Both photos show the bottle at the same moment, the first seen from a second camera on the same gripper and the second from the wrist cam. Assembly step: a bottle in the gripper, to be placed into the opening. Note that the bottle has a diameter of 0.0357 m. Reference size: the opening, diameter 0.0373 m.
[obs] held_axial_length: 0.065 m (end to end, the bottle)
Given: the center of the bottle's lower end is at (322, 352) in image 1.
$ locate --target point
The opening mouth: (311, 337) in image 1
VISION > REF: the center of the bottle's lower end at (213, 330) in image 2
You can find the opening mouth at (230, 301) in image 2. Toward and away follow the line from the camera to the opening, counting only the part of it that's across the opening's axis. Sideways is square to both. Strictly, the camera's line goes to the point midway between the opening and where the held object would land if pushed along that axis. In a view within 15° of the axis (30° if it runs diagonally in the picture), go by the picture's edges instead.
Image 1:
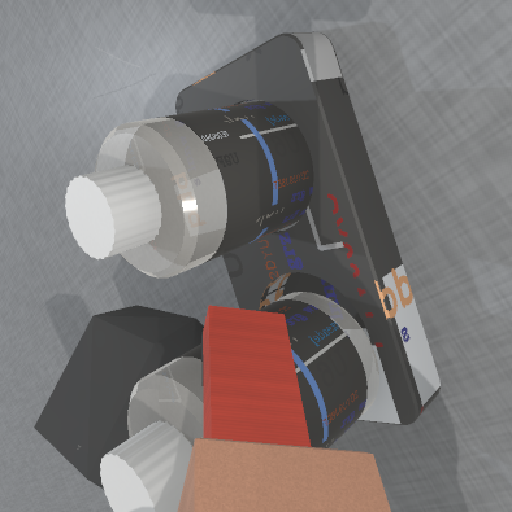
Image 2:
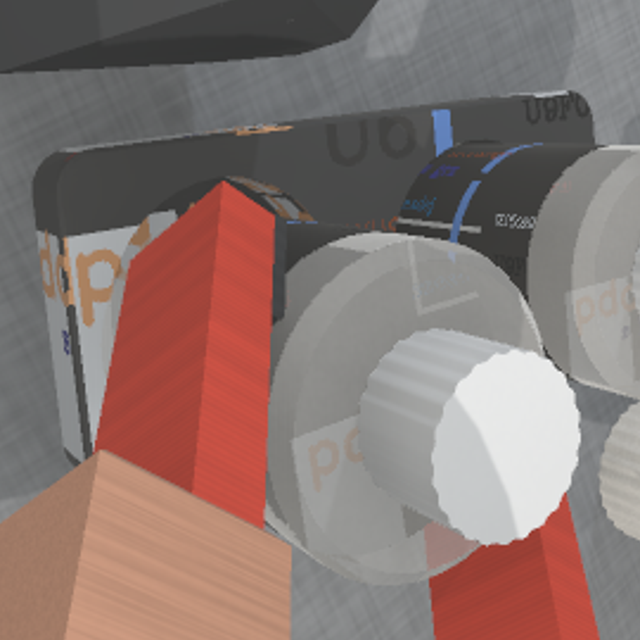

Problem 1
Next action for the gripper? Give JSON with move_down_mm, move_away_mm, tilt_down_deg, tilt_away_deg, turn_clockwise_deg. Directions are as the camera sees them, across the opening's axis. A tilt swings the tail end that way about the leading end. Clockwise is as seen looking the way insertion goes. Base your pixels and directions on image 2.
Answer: {"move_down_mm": -4.8, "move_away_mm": 1.6, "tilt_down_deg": 0, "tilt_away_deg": 0, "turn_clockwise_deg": 0}
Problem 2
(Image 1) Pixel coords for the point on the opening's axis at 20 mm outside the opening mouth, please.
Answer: (264, 369)
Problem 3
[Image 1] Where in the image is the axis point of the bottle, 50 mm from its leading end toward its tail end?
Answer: (185, 455)
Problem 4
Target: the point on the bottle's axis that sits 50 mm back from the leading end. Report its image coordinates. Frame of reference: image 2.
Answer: (414, 409)
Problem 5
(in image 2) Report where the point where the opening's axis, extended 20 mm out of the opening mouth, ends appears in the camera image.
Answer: (295, 322)
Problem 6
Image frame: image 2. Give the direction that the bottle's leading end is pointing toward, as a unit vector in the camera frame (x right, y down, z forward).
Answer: [-0.49, -0.03, 0.87]
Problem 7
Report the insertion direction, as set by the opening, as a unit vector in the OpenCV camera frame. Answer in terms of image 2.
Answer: [-0.49, -0.03, 0.87]
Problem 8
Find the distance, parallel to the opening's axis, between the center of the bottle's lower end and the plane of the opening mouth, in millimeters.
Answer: 1 mm
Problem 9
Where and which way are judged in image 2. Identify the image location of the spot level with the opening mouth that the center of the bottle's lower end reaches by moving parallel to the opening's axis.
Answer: (209, 328)
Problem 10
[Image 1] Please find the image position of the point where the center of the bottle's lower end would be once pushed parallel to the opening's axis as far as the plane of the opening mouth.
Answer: (325, 349)
